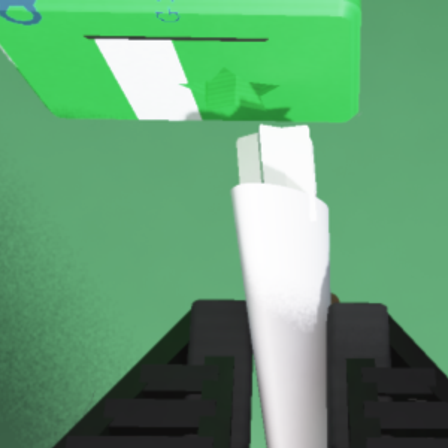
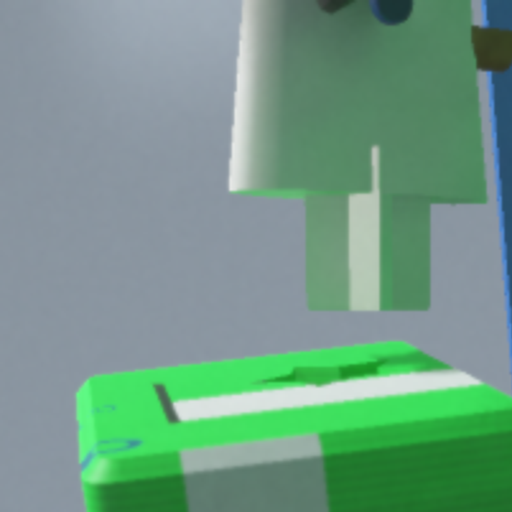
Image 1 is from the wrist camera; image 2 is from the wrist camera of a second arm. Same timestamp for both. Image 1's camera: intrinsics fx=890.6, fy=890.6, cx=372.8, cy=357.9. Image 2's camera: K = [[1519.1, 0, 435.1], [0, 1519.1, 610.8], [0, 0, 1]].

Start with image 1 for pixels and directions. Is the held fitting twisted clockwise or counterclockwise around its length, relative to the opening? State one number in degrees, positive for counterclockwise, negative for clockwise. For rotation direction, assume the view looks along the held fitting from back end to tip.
20
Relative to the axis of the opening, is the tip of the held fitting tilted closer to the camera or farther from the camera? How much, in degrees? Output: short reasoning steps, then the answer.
If it were straight, the held fitting would be seen about 67° from end-on
It's seen about 73° from end-on
Its back end leans 73 - 67 = 6° farther from the camera, so its tip points closer to the camera
Final answer: 6 degrees closer
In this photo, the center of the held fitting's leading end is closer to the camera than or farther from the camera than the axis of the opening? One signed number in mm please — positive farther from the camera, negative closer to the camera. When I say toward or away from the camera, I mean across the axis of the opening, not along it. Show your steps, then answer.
Image 1: tip at [277, 134], opening at [231, 92]
Image 2: tip at [364, 311], opening at [332, 373]
Let g be the gap along the axis, d the offset away from image 1's camera, and s the offset to the right in image 1
s ≈ 5.3 mm
In image 1 it looks 4.3 mm out along the axis: 0.91 g + 0.43 d - 0.01 s = 4.3
In image 2 it looks 2.8 mm across the axis (right is positive): 1.0 d - 0.04 s = 2.8
Solving: g = 3.4 mm, d = 3.0 mm
Final answer: 3.0
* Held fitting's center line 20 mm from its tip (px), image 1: [291, 306]
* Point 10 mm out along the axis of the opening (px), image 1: [228, 177]
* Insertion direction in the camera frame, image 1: [0.00, -0.99, 0.15]
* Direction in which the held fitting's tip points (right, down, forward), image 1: [-0.08, -1.00, 0.04]
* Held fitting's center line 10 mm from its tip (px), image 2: [363, 167]
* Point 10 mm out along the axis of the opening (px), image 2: [316, 225]
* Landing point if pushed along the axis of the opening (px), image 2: [369, 358]
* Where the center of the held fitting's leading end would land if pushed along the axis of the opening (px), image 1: [277, 106]
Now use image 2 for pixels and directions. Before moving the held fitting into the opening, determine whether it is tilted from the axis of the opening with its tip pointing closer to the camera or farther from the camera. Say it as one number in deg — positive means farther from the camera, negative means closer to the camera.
-6
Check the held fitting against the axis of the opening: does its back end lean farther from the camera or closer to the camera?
Farther
